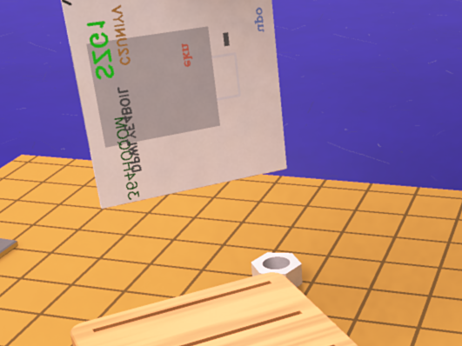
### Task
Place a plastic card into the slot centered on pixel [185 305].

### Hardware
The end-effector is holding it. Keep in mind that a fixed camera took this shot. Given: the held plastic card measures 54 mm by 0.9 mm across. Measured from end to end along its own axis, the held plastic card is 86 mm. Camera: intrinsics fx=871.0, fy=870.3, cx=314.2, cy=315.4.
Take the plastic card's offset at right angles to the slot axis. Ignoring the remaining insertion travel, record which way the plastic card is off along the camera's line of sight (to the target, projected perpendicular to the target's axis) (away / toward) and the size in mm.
Away, 3.1 mm
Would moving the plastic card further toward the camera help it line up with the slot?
Yes
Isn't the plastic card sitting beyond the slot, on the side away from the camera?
Yes
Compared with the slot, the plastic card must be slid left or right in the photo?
Left
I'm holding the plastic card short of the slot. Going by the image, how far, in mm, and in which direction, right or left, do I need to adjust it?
7.3 mm, left
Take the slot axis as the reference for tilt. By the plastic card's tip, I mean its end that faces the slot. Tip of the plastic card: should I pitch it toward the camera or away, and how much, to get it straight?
Away, 4.8°
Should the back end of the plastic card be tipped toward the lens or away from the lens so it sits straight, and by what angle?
Toward the lens, 4.8°
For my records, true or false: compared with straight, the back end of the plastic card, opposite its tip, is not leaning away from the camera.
False
